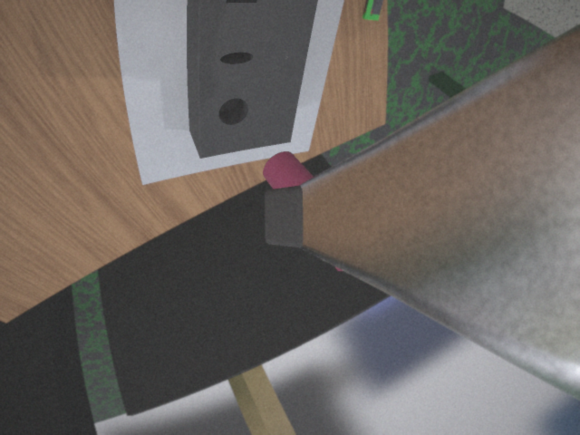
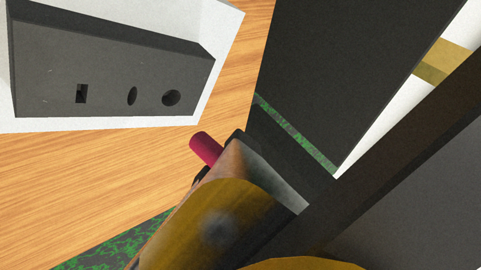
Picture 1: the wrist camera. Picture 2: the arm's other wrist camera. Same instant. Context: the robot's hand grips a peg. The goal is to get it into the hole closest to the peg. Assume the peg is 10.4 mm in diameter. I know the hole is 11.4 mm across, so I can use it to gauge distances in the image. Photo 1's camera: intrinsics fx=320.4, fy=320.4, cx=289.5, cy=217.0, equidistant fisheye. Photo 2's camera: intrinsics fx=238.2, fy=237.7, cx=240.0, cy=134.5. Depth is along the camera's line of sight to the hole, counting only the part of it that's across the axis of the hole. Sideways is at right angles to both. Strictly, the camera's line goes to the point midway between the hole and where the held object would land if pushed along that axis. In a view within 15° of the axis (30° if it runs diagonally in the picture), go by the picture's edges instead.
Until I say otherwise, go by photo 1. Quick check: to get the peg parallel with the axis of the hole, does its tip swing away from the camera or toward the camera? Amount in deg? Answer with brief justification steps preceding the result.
Tip at [277, 164]
10 mm back along its center line: [297, 187]
If it were straight, that would be at [292, 188]
The difference has a component of 2.9 px away from the camera
At about 2.26 px/mm, that's 2.9 / 2.26 = 1.3 mm
Its rear end leans asin(1.3 / 10) = 7° that way, so its tip points toward the camera
Answer: Away, 7 degrees
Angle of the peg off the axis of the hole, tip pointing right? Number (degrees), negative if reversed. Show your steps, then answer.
Tip at [277, 164]
10 mm back along its center line: [297, 187]
If it were straight, that would be at [292, 188]
The difference has a component of 4.3 px right
At about 3.76 px/mm, that's 4.3 / 3.76 = 1.1 mm
Its rear end leans asin(1.1 / 10) = 6° that way, so its tip points left
Answer: -6
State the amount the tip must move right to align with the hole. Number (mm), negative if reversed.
-2.9
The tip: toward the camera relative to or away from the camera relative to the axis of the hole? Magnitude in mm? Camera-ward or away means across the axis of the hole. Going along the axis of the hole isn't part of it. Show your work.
Photo 1: tip at [277, 164], hole at [233, 111]
Photo 2: tip at [197, 139], hole at [171, 98]
Let g be the gap along the axis, d the offset away from photo 1's camera, and s the offset to the right in photo 1
s ≈ 2.9 mm
In photo 1 it looks 19.0 mm out along the axis: 0.58 g + 0.81 d - 0.02 s = 19.0
In photo 2 it looks -1.8 mm across the axis (right is positive): 0.96 d + 0.28 s = -1.8
Solving: g = 36.7 mm, d = -2.7 mm
Answer: Toward, 2.7 mm
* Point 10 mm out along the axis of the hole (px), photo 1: [242, 126]
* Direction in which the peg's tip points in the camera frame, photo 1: [-0.56, -0.71, 0.43]
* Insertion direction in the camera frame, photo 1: [-0.42, -0.72, 0.54]
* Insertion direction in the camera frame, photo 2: [-0.57, -0.65, 0.50]
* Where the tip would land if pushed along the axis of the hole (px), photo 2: [165, 96]
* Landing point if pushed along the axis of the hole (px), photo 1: [237, 102]
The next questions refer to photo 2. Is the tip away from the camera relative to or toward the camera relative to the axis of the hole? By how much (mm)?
Toward, 3.5 mm
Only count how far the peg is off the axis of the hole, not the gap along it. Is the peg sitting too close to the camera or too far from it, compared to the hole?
Too close
